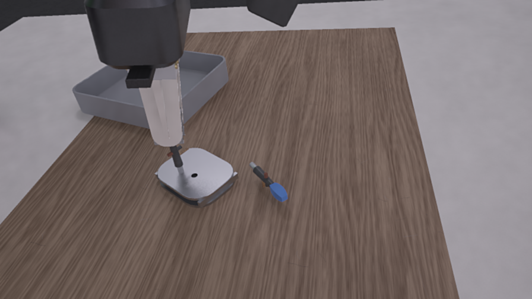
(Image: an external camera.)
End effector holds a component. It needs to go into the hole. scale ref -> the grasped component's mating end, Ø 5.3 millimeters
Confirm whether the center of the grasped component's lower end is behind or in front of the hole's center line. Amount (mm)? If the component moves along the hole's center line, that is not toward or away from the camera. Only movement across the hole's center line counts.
9 mm behind
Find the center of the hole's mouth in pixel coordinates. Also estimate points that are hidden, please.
(194, 175)
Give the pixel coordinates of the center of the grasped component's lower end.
(181, 171)
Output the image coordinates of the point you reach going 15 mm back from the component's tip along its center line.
(177, 159)
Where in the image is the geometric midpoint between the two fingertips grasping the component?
(170, 139)
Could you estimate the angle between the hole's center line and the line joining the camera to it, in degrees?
49.7
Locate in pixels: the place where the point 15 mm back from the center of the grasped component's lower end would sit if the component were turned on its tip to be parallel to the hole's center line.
(177, 159)
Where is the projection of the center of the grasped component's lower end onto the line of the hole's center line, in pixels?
(194, 174)
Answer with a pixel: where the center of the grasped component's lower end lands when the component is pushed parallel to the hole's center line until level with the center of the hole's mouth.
(181, 172)
